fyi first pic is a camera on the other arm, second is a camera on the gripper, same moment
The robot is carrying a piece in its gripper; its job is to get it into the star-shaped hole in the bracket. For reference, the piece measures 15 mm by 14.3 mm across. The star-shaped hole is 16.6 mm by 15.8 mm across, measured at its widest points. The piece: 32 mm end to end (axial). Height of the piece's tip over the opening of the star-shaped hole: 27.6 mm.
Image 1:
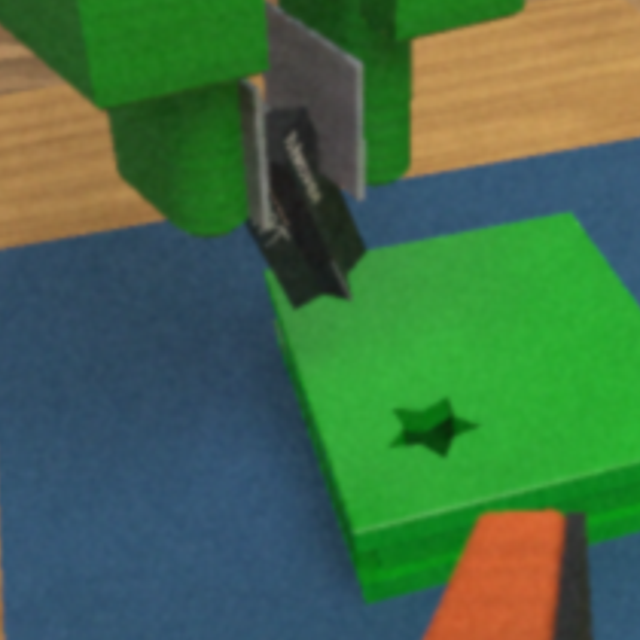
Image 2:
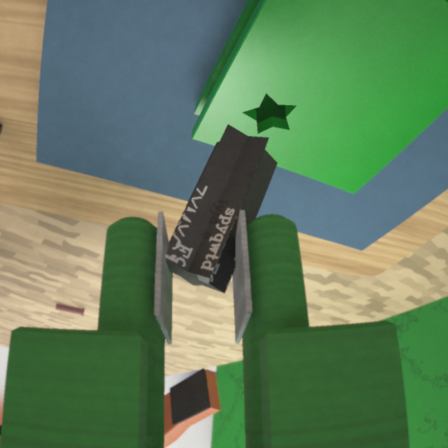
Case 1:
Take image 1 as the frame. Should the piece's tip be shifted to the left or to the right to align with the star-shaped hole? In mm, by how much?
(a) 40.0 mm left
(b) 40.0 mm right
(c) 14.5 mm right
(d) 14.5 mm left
c
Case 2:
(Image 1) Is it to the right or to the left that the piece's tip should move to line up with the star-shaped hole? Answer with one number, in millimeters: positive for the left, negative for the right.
-14.5
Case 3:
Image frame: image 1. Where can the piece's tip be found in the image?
[321, 272]
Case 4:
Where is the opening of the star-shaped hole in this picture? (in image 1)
[431, 427]
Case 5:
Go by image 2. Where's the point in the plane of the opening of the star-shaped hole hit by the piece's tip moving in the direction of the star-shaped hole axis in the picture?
[245, 75]
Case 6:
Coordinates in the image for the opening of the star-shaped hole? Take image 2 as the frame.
[270, 115]
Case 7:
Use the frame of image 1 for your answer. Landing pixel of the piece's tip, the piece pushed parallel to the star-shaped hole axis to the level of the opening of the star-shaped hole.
[343, 407]
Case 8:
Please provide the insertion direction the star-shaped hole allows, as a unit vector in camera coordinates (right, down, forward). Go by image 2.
[0.08, -0.85, 0.52]
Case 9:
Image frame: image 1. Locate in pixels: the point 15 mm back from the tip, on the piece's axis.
[291, 212]
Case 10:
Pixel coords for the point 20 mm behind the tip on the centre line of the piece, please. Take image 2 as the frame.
[213, 223]
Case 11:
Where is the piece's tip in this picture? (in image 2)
[247, 146]
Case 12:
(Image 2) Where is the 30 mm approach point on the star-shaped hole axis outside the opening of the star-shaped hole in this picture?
[276, 195]
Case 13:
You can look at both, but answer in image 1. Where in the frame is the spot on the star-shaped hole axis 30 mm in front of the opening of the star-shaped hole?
[418, 277]
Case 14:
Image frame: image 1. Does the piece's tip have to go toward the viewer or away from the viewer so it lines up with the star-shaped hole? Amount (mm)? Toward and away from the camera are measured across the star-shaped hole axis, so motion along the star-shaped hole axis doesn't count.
7.7 mm toward
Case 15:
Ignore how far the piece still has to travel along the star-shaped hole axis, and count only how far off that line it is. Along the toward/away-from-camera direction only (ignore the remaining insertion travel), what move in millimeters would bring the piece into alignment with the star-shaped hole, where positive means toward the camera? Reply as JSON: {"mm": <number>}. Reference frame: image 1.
{"mm": 7.7}
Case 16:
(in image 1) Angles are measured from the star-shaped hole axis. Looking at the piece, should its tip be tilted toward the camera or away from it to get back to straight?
toward
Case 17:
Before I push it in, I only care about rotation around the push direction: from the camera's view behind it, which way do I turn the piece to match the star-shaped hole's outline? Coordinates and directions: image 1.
Clockwise
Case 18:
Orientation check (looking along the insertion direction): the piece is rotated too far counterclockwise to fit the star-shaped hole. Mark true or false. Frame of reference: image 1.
True
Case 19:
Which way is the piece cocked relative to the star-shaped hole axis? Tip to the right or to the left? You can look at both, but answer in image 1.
right
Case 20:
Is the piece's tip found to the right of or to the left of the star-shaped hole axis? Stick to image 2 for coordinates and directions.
left
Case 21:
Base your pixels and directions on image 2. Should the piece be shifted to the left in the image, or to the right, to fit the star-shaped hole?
It should be shifted to the right.
